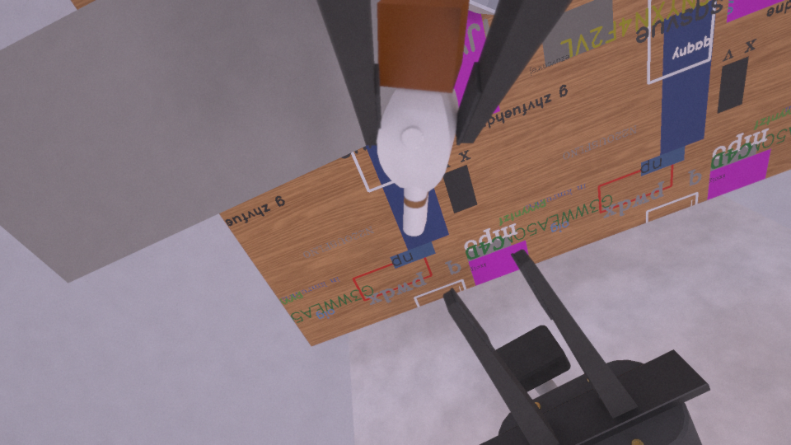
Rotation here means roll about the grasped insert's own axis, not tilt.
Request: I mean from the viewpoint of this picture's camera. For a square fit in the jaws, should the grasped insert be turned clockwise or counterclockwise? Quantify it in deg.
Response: 15 degrees counterclockwise
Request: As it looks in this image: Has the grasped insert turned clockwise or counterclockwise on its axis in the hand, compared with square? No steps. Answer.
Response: clockwise
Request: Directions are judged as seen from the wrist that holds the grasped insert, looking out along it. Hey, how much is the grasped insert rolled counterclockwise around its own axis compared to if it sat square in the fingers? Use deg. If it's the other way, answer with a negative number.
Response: -15
